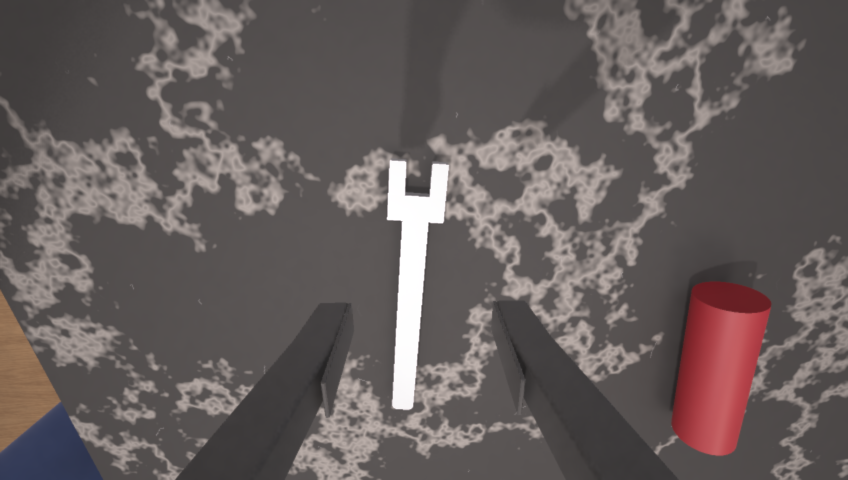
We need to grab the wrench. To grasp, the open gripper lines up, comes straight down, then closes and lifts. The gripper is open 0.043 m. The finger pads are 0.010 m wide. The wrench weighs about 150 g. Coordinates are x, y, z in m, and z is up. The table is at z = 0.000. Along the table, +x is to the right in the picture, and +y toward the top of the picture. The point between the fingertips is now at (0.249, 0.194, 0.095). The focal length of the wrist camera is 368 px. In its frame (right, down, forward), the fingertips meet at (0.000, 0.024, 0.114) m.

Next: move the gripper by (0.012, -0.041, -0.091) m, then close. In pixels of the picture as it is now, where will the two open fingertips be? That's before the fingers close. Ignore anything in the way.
(405, 289) and (479, 288)

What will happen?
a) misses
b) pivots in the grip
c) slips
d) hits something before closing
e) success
d
